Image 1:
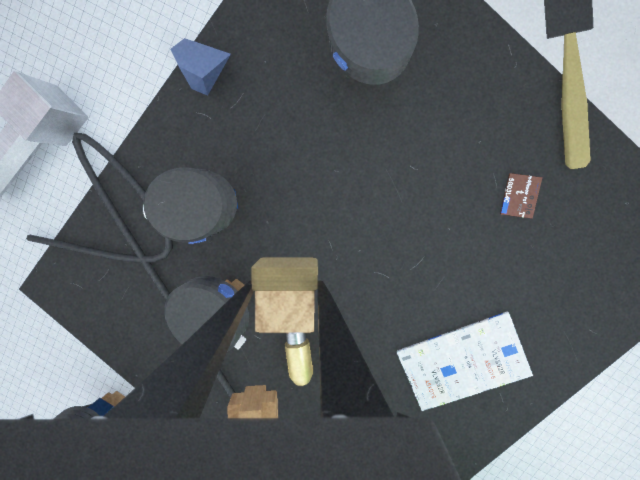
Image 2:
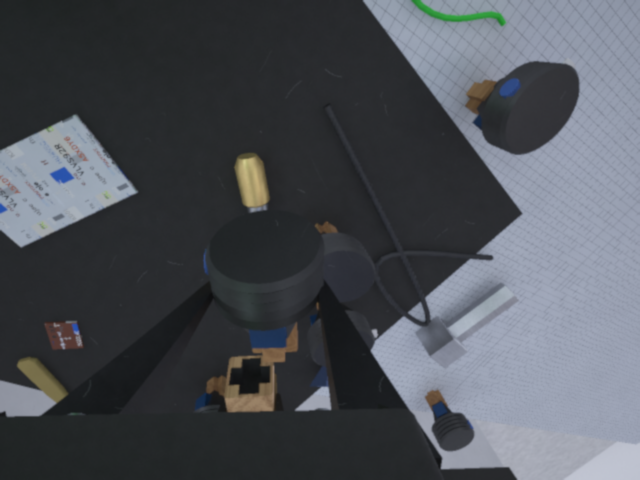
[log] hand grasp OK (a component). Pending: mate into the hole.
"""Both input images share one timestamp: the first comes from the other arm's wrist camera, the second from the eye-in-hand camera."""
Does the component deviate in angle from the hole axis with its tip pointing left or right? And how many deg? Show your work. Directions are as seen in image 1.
Tip at (252,397)
10 mm back along its center line: (253,416)
If it were straight, that would be at (253,416)
The difference has a component of 0.8 px right
At about 2.05 px/mm, that's 0.8 / 2.05 = 0.4 mm
Its tail end leans asin(0.4 / 10) = 2° that way, so its tip points left
Answer: 2° left
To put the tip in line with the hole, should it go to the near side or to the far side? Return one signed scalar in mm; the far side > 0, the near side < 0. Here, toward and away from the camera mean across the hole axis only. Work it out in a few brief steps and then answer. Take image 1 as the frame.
Image 1: tip at (252,397), hole at (286,322)
Image 2: tip at (275,344), hole at (250,375)
Let g be the gap along the axis, d the offset away from image 1's camera, and s the offset to the right in image 1
s ≈ -17.0 mm
In image 1 it looks 35.8 mm out along the axis: 0.94 g - 0.33 d - 0.02 s = 35.8
In image 2 it looks 12.6 mm out along the axis: 0.56 g + 0.79 d + 0.24 s = 12.6
Solving: g = 36.1 mm, d = -4.5 mm
Answer: +4.5
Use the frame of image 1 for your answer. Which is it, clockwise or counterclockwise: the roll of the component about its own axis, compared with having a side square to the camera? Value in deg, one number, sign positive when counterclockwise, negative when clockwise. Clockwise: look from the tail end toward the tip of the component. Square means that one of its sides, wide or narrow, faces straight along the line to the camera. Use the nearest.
+9
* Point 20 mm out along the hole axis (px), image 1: (286,360)
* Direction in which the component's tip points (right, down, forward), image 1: [-0.03, -0.99, -0.10]
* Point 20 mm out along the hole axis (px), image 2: (247,354)
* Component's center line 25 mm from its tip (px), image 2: (272,311)
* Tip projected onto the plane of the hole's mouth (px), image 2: (277,383)
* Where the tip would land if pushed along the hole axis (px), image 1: (252,326)
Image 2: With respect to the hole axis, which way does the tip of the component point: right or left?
Right
